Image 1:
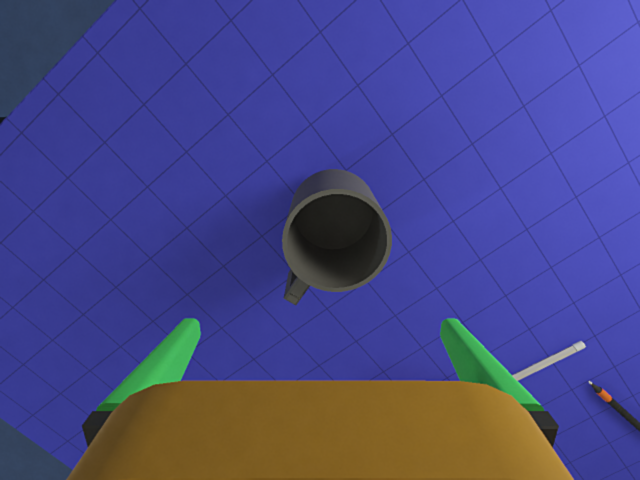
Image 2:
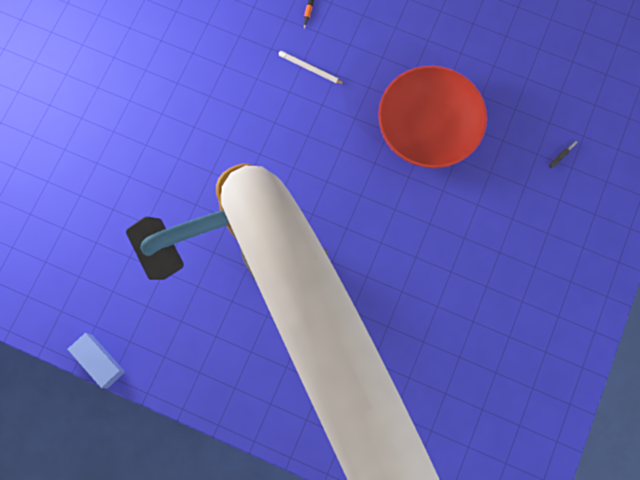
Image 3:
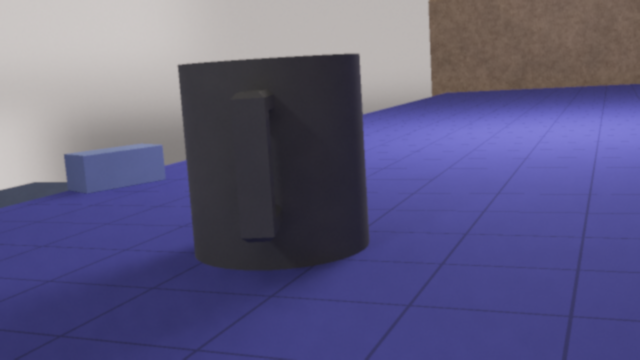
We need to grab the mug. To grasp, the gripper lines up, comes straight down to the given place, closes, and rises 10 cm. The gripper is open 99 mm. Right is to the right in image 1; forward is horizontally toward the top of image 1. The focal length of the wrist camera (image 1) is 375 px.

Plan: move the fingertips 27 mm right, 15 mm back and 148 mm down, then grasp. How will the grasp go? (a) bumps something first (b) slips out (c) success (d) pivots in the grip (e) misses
a
